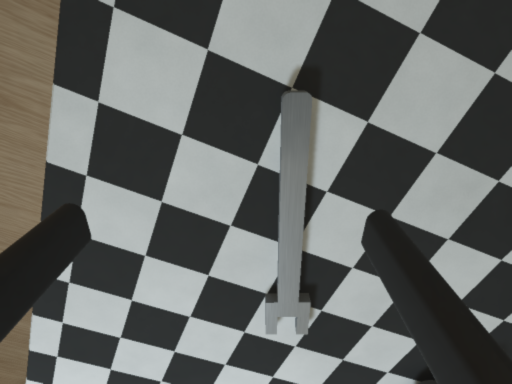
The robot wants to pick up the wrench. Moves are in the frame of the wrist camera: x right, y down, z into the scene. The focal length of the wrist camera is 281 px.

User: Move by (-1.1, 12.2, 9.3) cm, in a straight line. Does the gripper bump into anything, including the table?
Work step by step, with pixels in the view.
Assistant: Path of the gripper's tip: (226, 225) to (224, 380)
Height above the table: 7.0 cm to 4.0 cm
Nothing is in the way.
Answer: No

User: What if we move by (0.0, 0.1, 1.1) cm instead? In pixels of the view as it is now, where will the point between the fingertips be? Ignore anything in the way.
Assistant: (229, 225)

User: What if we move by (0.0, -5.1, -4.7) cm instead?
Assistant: (204, 9)

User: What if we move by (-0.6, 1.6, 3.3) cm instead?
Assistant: (222, 249)

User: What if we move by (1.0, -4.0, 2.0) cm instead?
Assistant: (253, 130)

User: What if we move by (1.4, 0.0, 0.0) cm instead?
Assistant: (264, 225)

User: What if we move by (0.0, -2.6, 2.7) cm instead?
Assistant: (232, 163)

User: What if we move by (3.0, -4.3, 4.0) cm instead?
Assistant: (291, 134)
